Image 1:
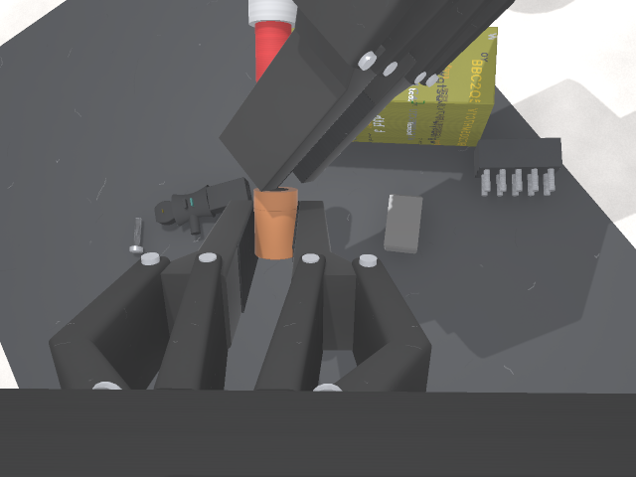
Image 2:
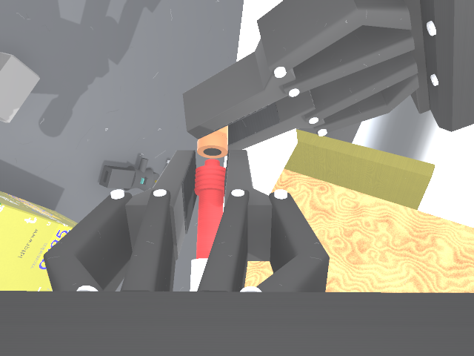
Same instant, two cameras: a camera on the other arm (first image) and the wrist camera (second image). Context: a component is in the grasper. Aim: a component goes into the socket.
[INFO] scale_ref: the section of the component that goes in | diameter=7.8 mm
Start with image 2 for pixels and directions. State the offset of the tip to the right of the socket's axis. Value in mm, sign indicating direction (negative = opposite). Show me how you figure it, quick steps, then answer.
Tip at (212, 161), socket at (212, 152)
Gap along the axis ≈ 5.4 mm
Pushed straight in, it lands at (212, 152)
Its miss has a component of 0.3 px right
Scale that way ≈ 1.96 px/mm
Offset = 0.3 / 1.96 = 0.2 mm
Final answer: 0.2
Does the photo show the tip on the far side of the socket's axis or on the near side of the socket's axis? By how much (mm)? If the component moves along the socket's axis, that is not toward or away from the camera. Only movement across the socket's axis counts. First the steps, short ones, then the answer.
Image 2: tip at (212, 161), socket at (212, 152)
Image 1: tip at (275, 174), socket at (275, 189)
Let g be the gap along the axis, d the offset away from image 2's camera, and s the offset to the right in image 2
s ≈ 0.1 mm
In image 2 it looks 4.9 mm out along the axis: 0.91 g + 0.42 d = 4.9
In image 1 it looks -0.1 mm across the axis (right is positive): -0.78 d - 0.63 s = -0.1
Solving: g = 5.4 mm, d = 0.0 mm
Final answer: 0.0 mm
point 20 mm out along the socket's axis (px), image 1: (275, 132)
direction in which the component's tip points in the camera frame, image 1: [-0.01, 0.97, 0.24]
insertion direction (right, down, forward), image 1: [-0.01, 0.97, 0.24]
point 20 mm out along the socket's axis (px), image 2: (211, 189)
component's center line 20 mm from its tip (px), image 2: (211, 199)
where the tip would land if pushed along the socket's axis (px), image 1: (275, 189)
